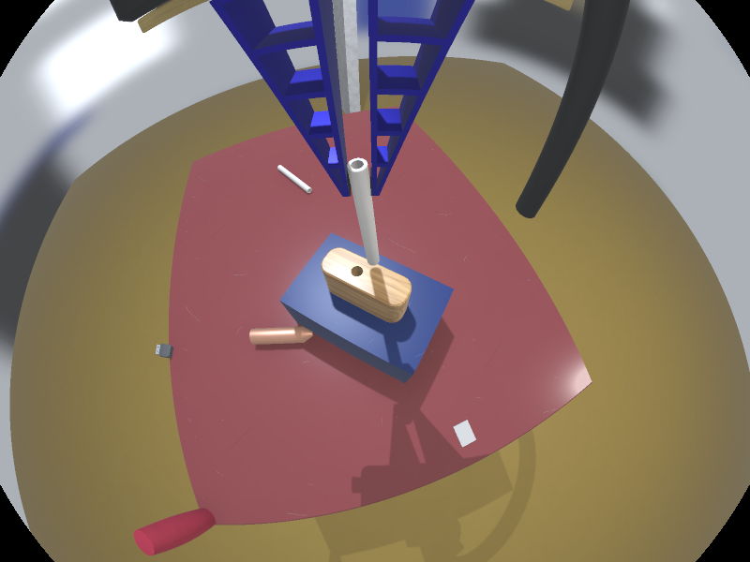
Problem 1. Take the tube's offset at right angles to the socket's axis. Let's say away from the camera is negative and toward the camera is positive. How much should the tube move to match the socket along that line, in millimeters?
+2.9 mm
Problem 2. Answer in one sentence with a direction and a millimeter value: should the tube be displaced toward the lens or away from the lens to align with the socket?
It should be displaced 2.9 mm toward the lens.
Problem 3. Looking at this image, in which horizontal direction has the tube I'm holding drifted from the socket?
To the right.
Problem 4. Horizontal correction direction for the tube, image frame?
left
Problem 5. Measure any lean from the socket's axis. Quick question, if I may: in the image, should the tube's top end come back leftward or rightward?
It should come back 4° rightward.
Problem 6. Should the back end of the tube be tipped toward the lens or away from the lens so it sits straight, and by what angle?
Away from the lens, 7°
